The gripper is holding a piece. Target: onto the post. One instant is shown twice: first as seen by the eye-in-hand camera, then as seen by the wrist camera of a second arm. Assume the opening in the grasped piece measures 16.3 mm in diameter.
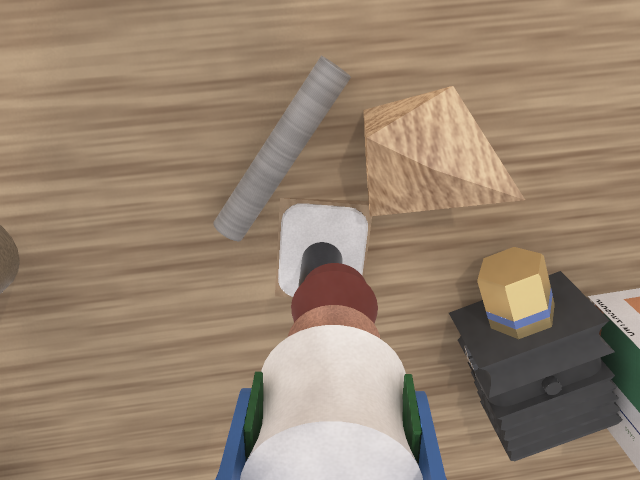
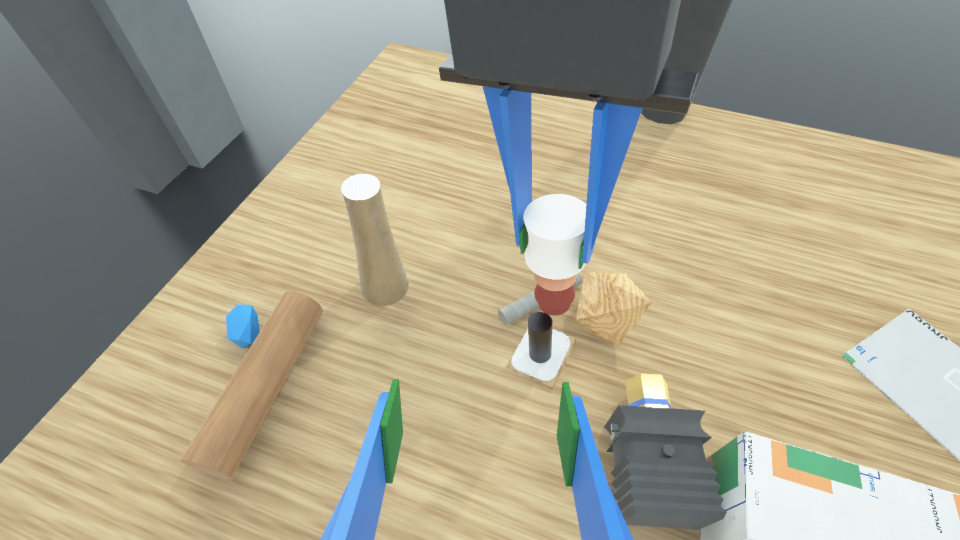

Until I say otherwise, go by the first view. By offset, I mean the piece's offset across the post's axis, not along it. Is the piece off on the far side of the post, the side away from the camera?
No
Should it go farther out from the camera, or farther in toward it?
Farther out from the camera, 12 mm.
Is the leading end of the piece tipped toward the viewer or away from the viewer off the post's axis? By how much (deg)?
0°
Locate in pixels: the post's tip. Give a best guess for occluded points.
(318, 314)
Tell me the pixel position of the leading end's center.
(334, 292)
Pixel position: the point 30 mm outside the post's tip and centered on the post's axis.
(315, 374)
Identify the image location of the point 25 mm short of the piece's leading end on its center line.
(333, 341)
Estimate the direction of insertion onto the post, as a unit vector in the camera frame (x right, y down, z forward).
[0.01, -0.42, 0.91]
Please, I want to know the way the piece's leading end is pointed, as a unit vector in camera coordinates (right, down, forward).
[0.01, -0.42, 0.91]
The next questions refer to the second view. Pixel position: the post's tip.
(540, 321)
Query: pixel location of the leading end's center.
(554, 302)
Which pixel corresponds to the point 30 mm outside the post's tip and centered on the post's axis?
(540, 292)
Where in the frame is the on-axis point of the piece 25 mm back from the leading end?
(555, 276)
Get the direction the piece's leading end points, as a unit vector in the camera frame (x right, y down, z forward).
[0.10, 0.65, 0.75]
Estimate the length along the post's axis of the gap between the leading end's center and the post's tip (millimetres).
7
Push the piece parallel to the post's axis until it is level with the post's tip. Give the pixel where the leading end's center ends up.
(554, 309)
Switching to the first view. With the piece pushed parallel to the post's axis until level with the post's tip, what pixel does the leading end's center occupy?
(334, 281)
